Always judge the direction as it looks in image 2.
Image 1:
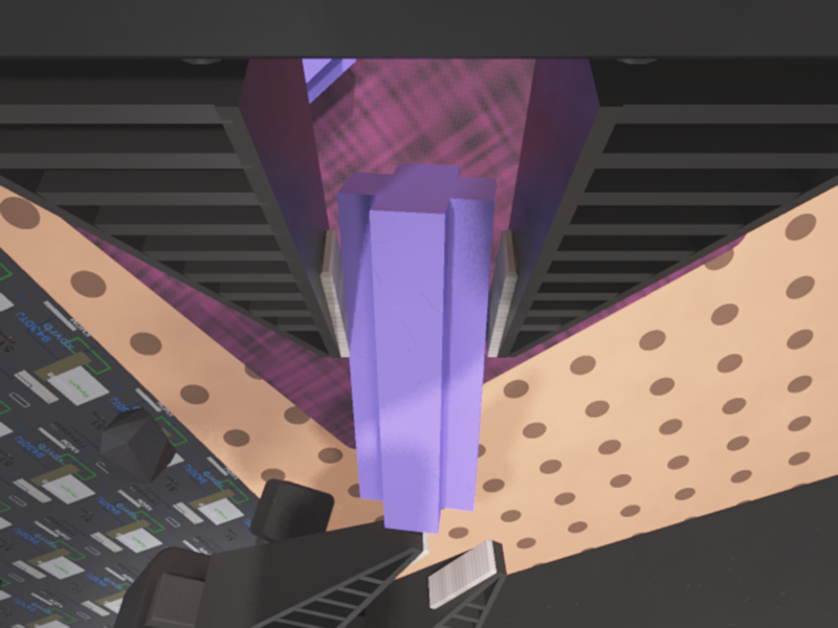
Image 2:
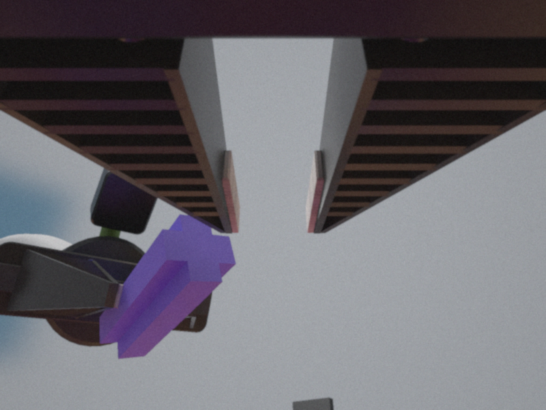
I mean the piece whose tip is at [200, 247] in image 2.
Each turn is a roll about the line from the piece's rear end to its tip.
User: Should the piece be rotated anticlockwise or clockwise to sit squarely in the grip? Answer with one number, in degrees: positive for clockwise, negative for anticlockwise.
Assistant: +8
